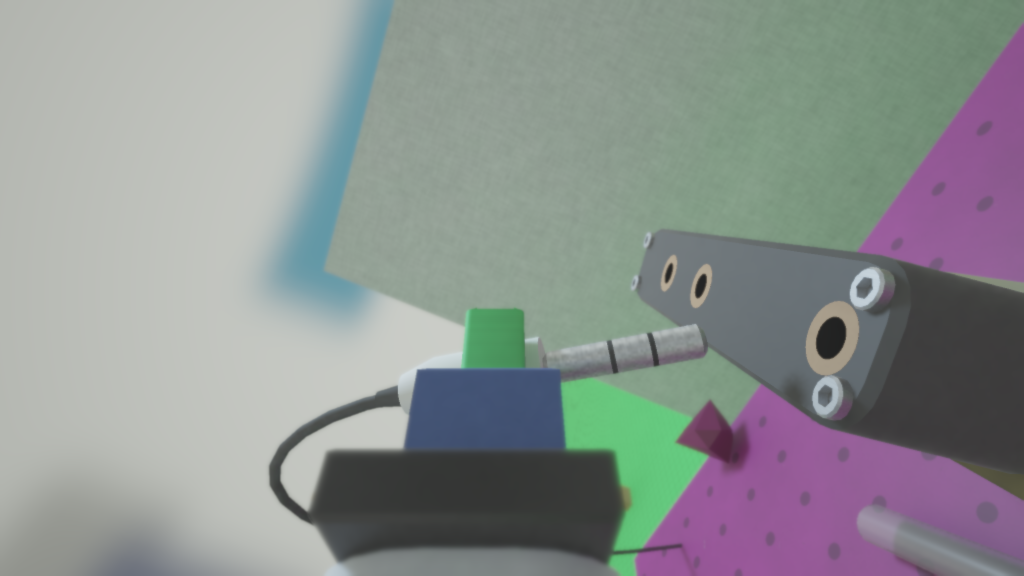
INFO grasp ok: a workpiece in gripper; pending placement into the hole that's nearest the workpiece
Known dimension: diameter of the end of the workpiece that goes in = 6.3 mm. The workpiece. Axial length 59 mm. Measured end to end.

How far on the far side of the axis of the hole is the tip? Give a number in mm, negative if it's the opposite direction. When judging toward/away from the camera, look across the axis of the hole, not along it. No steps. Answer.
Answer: 13

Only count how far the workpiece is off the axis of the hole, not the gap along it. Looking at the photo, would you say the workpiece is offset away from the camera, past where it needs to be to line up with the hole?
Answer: Yes

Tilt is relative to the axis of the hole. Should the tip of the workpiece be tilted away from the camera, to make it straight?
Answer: Yes

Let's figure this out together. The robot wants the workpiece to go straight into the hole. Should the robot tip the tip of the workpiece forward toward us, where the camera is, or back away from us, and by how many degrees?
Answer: Back away from us, 11 degrees.

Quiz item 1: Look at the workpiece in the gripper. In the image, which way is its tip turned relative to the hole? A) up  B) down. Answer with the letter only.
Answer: A

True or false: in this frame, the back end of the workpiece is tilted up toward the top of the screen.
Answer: False
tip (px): x=704, y=340
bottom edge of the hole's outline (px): x=824, y=359
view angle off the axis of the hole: 56°
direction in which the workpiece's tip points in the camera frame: [0.97, -0.20, -0.15]
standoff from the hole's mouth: 14 mm
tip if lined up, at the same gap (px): x=747, y=316
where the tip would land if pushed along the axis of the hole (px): x=776, y=358
